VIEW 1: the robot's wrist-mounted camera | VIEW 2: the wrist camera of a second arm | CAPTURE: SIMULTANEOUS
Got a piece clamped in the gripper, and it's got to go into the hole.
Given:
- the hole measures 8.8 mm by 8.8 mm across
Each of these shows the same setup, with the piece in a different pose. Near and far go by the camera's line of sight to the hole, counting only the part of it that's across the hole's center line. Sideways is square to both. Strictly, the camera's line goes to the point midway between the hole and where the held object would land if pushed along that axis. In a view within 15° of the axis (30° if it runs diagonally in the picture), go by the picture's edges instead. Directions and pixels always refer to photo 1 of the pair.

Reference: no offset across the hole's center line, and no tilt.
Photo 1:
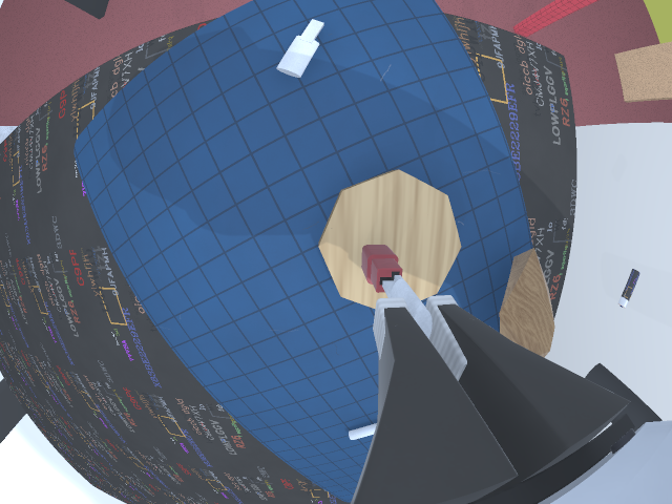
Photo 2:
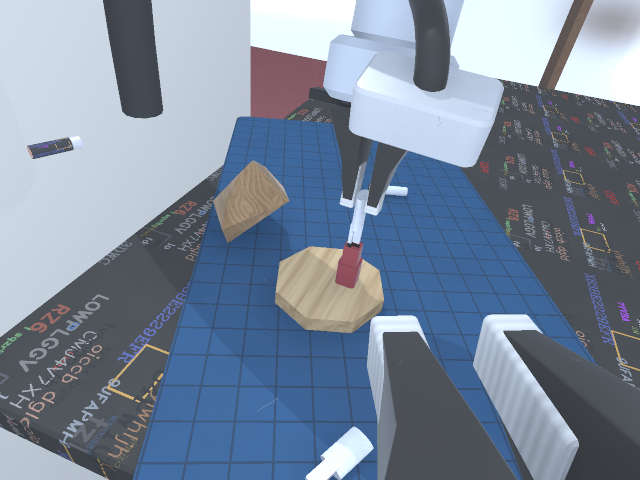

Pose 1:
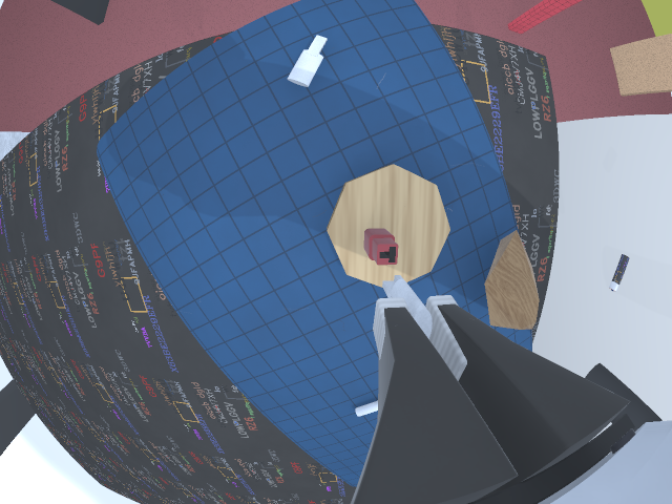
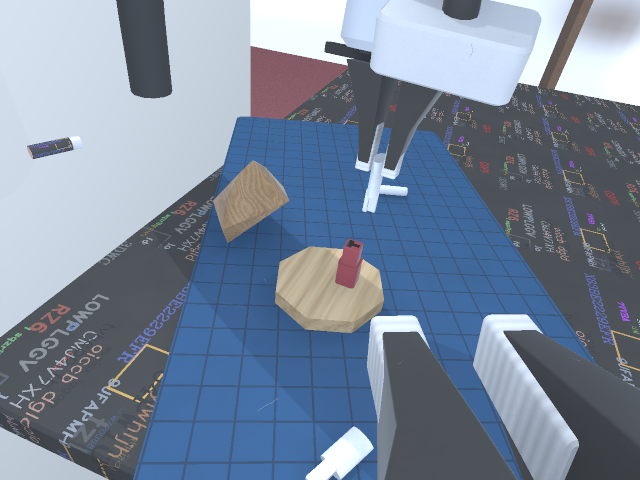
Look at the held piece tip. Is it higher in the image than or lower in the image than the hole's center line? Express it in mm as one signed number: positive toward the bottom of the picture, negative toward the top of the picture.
4.3

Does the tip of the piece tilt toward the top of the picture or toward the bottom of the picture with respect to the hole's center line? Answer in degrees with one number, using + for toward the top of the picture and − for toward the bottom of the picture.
0

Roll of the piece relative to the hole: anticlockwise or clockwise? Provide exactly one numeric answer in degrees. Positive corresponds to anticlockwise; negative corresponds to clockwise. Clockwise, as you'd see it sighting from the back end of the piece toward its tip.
-1

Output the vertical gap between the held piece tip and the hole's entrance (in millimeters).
29.0

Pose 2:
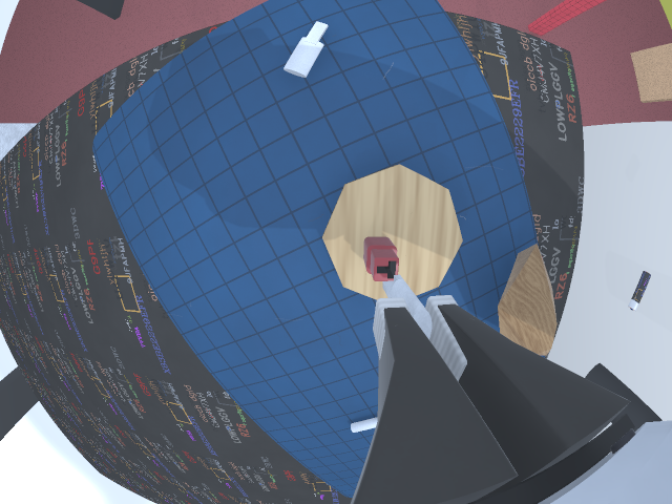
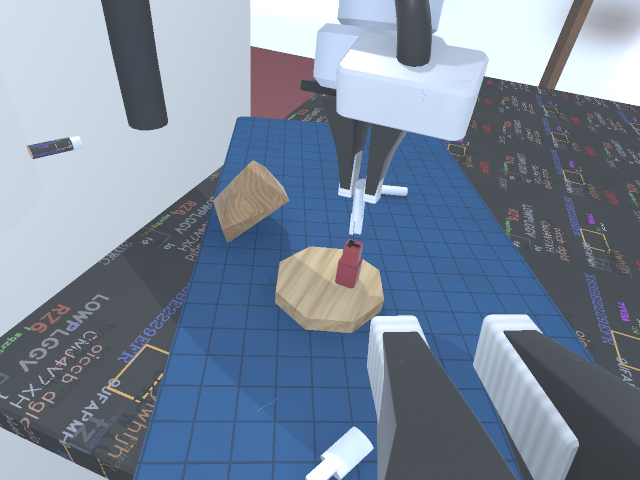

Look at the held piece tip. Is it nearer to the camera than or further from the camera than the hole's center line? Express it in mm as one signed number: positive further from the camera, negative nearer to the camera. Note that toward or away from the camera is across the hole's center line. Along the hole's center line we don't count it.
3.2

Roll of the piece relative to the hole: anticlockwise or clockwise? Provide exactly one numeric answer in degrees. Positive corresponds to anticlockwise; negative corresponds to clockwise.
4

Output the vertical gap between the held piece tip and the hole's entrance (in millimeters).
8.5

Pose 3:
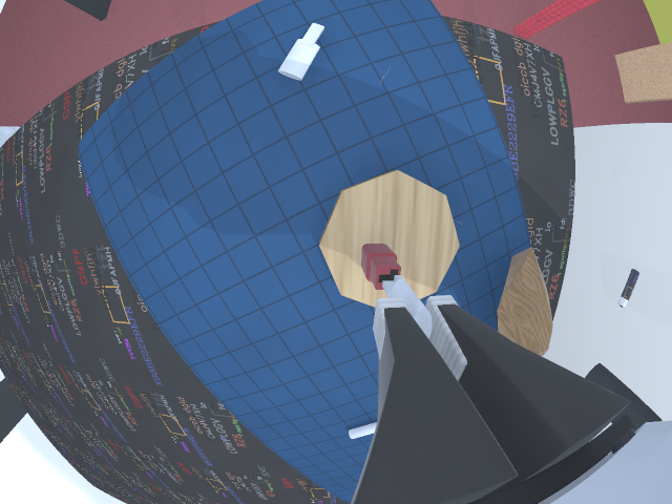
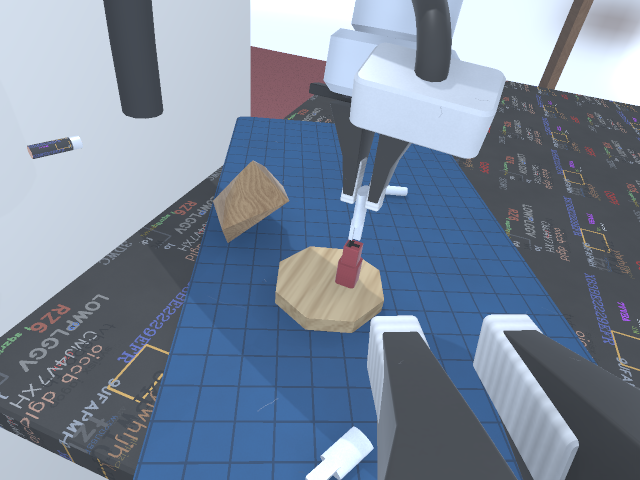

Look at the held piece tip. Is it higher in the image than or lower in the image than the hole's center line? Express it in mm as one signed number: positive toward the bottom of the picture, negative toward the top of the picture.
0.1

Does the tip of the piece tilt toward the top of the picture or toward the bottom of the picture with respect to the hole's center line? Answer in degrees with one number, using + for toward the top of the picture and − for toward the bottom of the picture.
0

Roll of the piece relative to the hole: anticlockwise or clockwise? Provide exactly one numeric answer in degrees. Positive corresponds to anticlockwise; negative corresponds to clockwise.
0

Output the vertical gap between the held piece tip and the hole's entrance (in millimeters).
5.7

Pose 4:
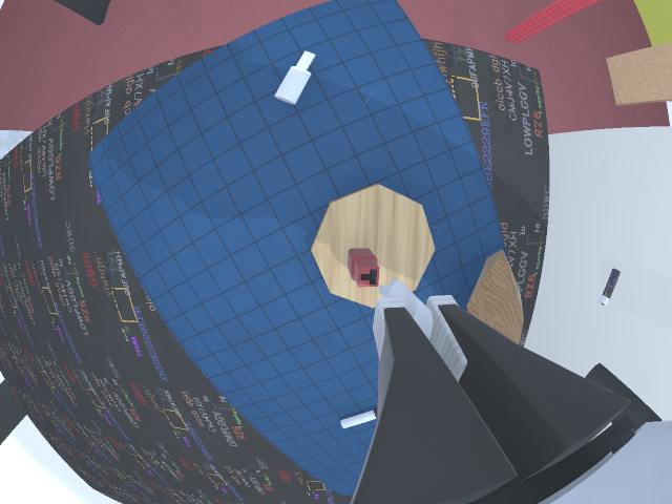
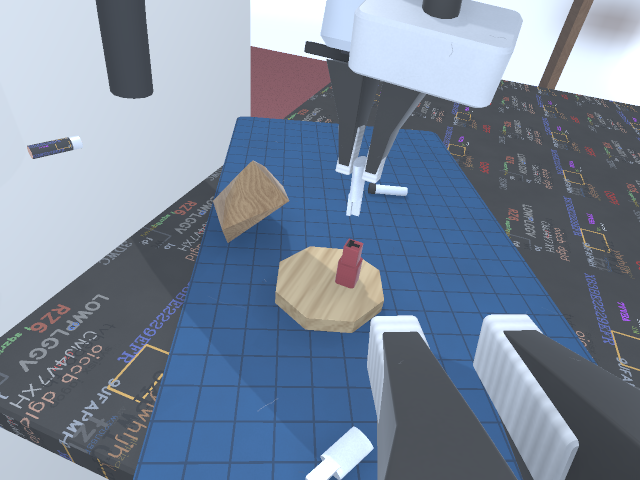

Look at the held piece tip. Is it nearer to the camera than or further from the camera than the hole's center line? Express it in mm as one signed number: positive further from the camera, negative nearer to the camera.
-3.3

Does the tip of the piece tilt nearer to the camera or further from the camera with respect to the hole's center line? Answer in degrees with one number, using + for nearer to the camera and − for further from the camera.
-1

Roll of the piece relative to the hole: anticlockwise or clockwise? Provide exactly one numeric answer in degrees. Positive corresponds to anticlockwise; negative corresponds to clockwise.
0

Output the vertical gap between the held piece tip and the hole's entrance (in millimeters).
28.6
